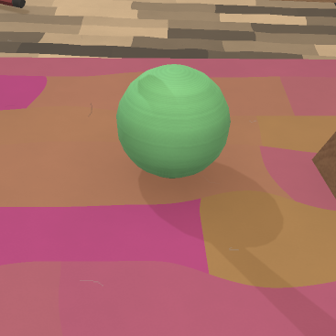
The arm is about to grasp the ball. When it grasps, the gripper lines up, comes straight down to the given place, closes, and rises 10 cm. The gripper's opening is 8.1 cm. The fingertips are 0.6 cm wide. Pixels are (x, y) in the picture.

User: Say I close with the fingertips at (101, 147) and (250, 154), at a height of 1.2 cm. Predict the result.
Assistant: It's held firmly, and lifts cleanly.
